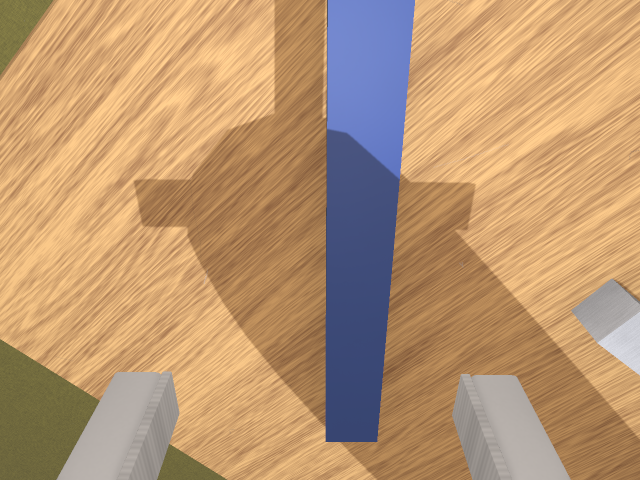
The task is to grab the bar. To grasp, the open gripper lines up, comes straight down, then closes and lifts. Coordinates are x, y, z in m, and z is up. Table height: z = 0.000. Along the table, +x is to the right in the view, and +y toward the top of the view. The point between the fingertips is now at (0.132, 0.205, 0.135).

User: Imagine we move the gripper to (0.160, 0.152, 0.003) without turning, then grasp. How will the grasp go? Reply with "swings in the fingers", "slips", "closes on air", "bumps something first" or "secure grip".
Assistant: secure grip

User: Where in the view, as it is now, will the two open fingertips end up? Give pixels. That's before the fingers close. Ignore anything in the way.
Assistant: (306, 278) and (428, 280)

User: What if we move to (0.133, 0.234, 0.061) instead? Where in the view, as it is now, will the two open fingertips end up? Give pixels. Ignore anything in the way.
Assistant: (224, 174) and (414, 177)

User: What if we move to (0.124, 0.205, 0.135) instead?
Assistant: (145, 392) and (424, 394)

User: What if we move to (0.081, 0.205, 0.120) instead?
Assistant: (7, 349) and (256, 351)

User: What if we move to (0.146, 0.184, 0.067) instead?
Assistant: (266, 297) and (436, 299)
